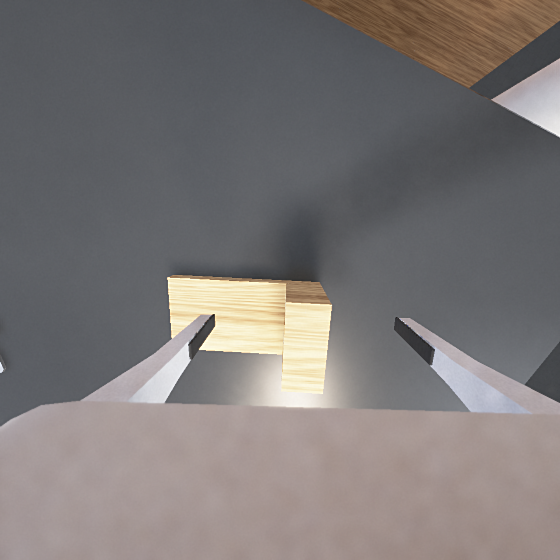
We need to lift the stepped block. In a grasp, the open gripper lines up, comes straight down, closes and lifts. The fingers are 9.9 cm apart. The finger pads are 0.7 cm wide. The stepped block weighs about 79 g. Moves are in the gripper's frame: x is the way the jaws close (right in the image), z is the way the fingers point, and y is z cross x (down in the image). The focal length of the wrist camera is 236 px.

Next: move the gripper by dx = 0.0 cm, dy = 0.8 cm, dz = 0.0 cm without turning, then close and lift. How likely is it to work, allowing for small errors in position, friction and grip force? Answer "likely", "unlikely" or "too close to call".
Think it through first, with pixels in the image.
Open fingertips: (216, 332) and (393, 335)
Their height above the table: 5.7 cm
Way in: clear.
Between the pads: nothing. They close 0.5 cm short of it.
Answer: unlikely
